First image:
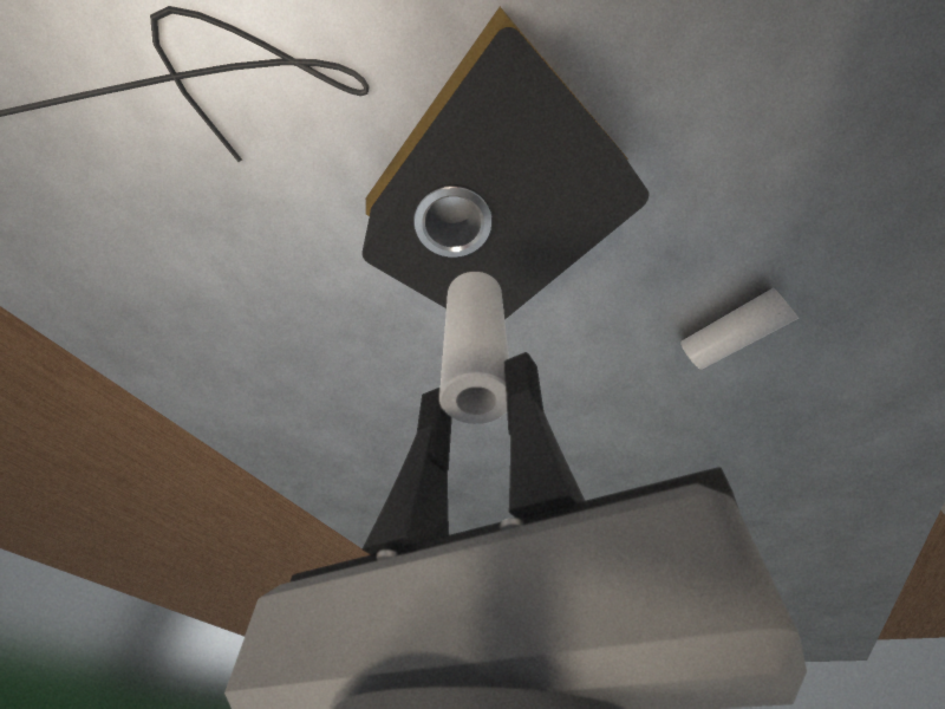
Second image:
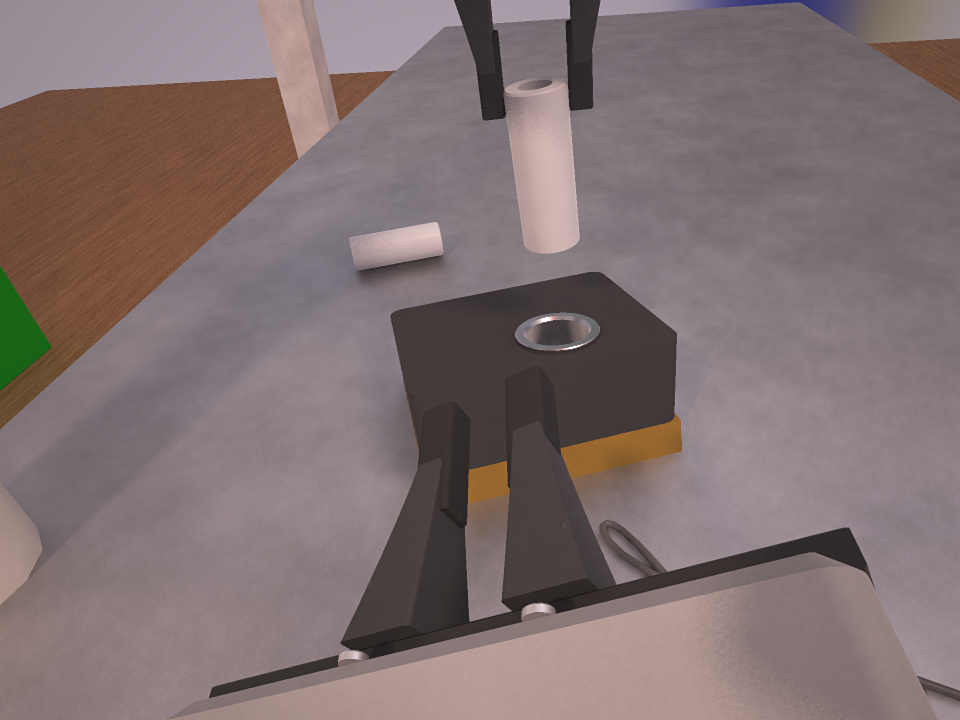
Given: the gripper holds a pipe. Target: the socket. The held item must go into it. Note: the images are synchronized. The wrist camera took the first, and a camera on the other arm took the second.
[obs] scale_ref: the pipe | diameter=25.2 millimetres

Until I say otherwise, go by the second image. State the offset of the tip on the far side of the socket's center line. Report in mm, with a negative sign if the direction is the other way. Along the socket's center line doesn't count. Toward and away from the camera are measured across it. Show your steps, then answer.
The second image: tip at [551, 240], socket at [557, 329]
The first image: tip at [474, 295], socket at [453, 224]
Let g be the gap along the axis, d the offset away from the second image's camera, and s the offset to the right in the second image
s ≈ 0.4 mm
In the second image it looks 40.9 mm out along the axis: 0.9 g + 0.44 d = 40.9
In the first image it looks 8.4 mm across the axis (right is positive): 0.52 d - 0.85 s = 8.4
Solving: g = 37.2 mm, d = 16.8 mm
=> 16.8
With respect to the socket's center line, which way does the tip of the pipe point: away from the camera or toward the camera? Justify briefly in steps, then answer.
If it were straight, the pipe would be seen about 72° from end-on
It's seen about 64° from end-on
Its tail end leans 72 - 64 = 8° toward the camera, so its tip points away from the camera
=> Away
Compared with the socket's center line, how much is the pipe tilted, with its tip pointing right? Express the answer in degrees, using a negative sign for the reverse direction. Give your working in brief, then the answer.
Tip at [551, 240]
50 mm back along its center line: [539, 128]
If it were straight, that would be at [543, 123]
The difference has a component of 4.3 px left
At about 2.45 px/mm, that's 4.3 / 2.45 = 1.8 mm
Its tail end leans asin(1.8 / 50) = 2° that way, so its tip points right
=> 2
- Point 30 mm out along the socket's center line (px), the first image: [455, 261]
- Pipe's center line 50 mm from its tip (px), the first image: [475, 368]
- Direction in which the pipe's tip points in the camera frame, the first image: [0.00, -0.65, 0.76]
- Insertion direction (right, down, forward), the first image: [-0.06, -0.75, 0.66]
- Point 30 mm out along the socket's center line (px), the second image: [552, 268]
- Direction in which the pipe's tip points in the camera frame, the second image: [0.17, 0.79, 0.59]
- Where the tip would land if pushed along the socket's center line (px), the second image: [556, 314]
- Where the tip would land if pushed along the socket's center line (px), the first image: [470, 248]
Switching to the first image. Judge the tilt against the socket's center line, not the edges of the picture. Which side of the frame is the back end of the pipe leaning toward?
Left
